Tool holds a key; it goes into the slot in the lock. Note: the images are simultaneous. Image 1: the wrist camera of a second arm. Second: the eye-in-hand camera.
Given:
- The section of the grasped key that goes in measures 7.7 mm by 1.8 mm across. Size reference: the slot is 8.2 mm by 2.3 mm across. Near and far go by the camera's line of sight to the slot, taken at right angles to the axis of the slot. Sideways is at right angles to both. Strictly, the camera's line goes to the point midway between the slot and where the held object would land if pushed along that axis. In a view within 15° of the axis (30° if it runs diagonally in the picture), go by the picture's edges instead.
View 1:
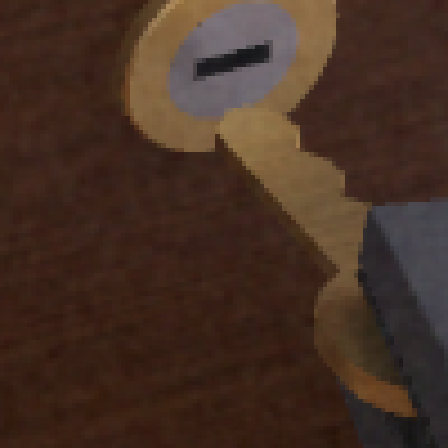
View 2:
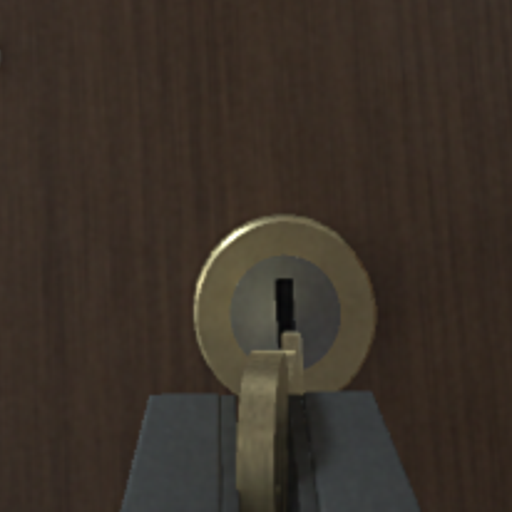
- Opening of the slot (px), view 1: (232, 60)
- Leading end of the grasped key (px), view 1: (237, 115)
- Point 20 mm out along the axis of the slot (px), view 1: (327, 186)
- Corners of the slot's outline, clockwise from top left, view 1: (194, 61), (272, 41), (270, 60), (193, 80)
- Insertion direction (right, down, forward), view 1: [-0.32, -0.69, 0.65]
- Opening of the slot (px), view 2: (285, 313)
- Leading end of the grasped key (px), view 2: (294, 353)
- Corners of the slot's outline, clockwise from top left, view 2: (273, 279), (292, 278), (296, 348), (278, 349)
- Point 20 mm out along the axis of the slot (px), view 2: (296, 359)
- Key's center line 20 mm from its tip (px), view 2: (282, 410)
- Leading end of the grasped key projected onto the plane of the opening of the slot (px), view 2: (290, 337)
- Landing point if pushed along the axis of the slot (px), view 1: (205, 71)
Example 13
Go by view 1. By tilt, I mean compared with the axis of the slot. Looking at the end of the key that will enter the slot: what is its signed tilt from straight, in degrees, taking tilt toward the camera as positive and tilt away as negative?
-6.2°
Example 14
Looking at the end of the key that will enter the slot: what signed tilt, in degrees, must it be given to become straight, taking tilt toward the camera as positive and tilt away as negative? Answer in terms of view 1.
6.2°
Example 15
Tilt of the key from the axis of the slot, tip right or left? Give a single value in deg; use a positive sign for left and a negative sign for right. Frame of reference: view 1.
3.7
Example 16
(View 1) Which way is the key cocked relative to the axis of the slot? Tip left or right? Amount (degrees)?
3.7° left
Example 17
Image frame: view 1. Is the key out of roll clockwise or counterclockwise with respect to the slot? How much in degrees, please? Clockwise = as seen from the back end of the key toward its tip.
2.1° clockwise
